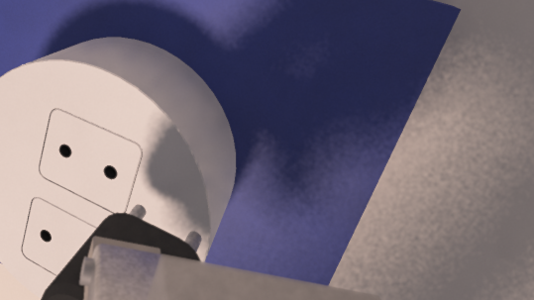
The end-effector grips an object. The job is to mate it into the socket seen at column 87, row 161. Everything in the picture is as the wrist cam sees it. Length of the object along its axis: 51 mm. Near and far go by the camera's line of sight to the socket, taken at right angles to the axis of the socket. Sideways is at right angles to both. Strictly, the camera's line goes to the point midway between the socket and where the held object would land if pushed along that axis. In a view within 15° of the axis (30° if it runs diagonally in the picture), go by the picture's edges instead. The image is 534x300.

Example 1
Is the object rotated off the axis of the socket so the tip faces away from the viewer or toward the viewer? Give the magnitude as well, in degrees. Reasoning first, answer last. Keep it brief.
If it were straight, the object would be seen about 36° from end-on
It's seen about 36° from end-on
Its tail end leans 36 - 36 = 0°
So: 0°

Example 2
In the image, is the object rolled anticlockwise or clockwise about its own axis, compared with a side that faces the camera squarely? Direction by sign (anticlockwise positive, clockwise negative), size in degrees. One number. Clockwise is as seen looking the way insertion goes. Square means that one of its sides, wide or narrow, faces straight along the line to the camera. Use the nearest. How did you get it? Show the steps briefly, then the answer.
Across its tip, its midline runs from (134, 207) to (201, 239)
Square to the camera, that would run from (136, 202) to (199, 244)
So it's rolled about 10° anticlockwise
So: 10
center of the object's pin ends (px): (167, 223)
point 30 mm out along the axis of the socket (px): (42, 201)
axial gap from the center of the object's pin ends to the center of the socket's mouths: 10.5 mm
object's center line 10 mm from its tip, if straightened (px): (156, 240)
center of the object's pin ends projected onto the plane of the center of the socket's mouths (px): (176, 206)
